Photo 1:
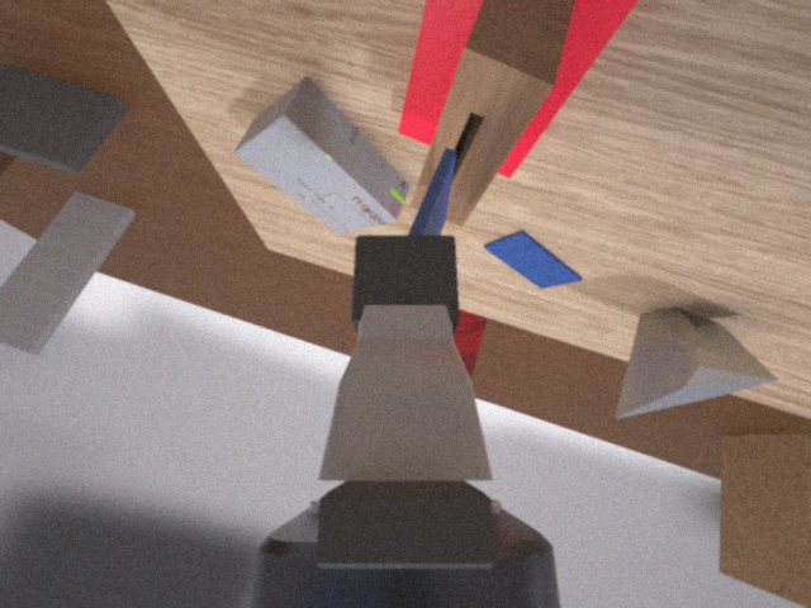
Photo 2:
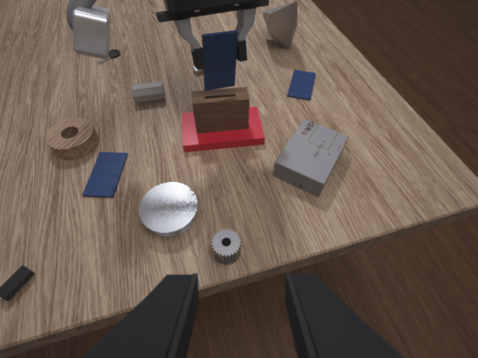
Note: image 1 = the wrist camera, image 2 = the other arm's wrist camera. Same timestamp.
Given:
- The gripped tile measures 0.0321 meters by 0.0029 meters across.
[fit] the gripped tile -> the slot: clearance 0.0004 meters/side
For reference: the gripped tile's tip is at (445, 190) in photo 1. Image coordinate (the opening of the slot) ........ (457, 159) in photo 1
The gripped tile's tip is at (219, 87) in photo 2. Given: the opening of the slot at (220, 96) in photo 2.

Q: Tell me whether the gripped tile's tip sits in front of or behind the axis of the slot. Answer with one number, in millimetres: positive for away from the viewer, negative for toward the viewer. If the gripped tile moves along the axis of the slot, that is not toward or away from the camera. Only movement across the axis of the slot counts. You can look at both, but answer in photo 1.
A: 0.0
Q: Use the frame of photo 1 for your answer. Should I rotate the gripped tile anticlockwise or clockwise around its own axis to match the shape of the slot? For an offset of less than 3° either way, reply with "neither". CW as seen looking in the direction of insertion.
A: Clockwise
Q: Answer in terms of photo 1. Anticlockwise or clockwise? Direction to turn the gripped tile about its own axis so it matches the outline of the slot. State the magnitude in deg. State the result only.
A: Clockwise, 11°
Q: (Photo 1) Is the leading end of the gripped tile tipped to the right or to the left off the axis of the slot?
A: Right
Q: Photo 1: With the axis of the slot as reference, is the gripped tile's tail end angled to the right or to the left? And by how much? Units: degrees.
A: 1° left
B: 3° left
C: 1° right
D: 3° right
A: B
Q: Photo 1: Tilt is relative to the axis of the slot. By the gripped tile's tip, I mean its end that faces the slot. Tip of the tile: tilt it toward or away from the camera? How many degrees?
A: Away, 3°
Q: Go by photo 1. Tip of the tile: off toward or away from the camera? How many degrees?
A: Toward, 3°
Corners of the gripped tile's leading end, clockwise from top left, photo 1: (445, 146), (457, 150), (445, 222), (436, 219)
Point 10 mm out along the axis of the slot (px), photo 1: (447, 186)
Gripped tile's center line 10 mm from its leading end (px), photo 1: (433, 219)
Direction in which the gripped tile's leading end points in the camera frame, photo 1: [0.36, -0.88, 0.29]
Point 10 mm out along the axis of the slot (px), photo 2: (219, 88)
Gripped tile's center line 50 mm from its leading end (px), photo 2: (219, 43)
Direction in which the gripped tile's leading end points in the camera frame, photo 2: [-0.06, 0.54, 0.84]
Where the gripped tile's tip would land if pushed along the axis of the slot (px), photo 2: (220, 96)
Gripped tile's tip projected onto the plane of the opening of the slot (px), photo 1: (456, 158)
